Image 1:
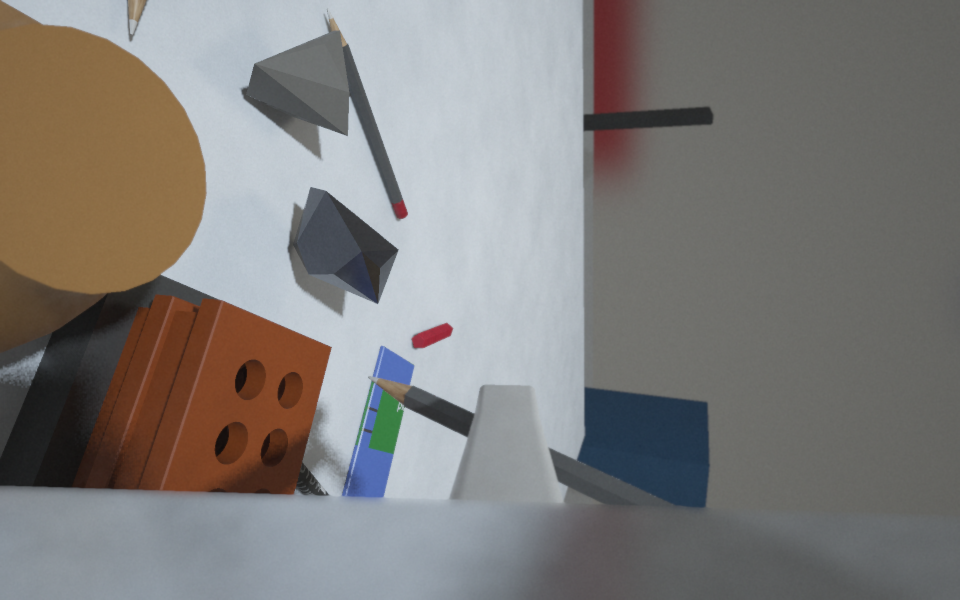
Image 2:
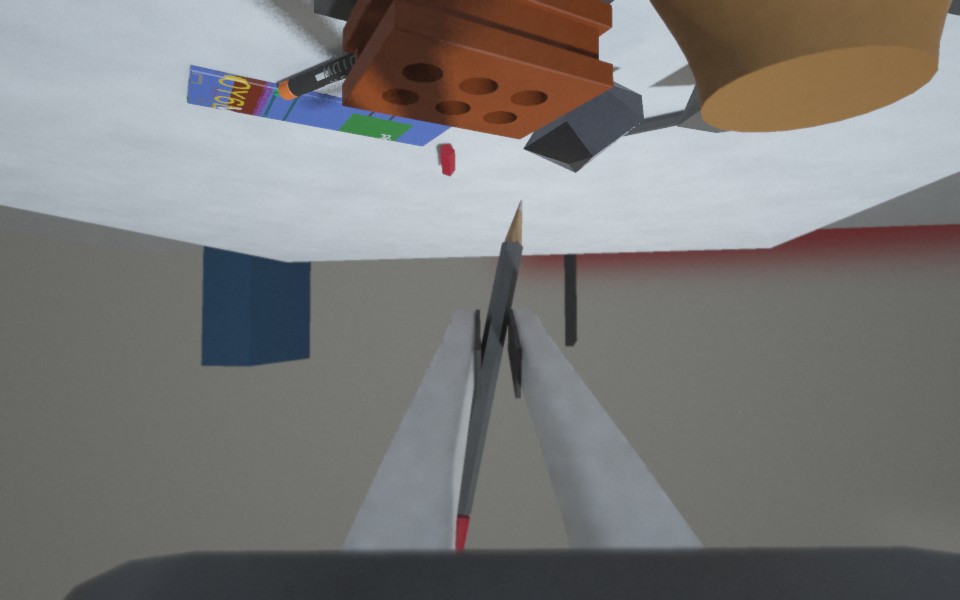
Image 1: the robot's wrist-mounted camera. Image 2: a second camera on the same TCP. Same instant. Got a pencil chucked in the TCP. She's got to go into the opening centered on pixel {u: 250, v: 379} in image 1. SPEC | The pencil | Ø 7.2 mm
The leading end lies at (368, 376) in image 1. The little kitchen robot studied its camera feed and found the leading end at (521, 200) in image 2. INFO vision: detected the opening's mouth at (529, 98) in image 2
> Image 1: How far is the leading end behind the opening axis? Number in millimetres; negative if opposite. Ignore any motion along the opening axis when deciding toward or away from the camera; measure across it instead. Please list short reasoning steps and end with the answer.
Image 1: leading end at (368, 376), opening at (250, 379)
Image 2: leading end at (521, 200), opening at (529, 98)
Let g be the gap along the axis, d the offset away from image 1's camera, and s the offset downward in image 1
s ≈ -5.4 mm
In image 1 it looks 31.0 mm out along the axis: 0.73 g + 0.68 d + 0.02 s = 31.0
In image 2 it looks 31.8 mm out along the axis: 0.92 g + 0.35 d - 0.18 s = 31.8
Solving: g = 27.2 mm, d = 16.5 mm
=> 16.5
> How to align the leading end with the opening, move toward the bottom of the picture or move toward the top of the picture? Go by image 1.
Down
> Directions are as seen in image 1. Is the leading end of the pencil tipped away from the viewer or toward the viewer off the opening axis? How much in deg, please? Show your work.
If it were straight, the pencil would be seen about 58° from end-on
It's seen about 55° from end-on
Its back end leans 58 - 55 = 3° toward the viewer, so its leading end points away from the viewer
=> 3° away
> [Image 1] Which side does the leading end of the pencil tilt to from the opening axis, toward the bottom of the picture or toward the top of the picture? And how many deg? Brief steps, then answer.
Leading end at (368, 376)
50 mm back along its center line: (519, 448)
If it were straight, that would be at (534, 399)
The difference has a component of 50.2 px toward the bottom of the picture
At about 4.04 px/mm, that's 50.2 / 4.04 = 12.4 mm
Its back end leans asin(12.4 / 50) = 14° that way, so its leading end points toward the top of the picture
=> 14° up
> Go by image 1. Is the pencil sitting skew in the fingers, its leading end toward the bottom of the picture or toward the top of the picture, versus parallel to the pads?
Up
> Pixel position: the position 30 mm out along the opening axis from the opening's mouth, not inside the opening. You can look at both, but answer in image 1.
(340, 393)
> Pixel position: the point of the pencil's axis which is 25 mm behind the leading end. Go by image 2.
(507, 271)
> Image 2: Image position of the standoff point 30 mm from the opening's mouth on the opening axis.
(529, 196)
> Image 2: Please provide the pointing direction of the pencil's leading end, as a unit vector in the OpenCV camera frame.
[0.20, -0.96, 0.20]
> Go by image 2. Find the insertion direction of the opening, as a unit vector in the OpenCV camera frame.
[0.00, -1.00, 0.04]
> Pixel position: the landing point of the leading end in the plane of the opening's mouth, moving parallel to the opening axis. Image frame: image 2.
(520, 119)
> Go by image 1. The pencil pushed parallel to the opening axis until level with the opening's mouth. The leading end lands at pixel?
(293, 366)
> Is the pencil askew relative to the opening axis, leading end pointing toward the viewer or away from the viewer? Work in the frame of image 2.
Away
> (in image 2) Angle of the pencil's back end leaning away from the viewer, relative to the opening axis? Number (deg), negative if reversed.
-10
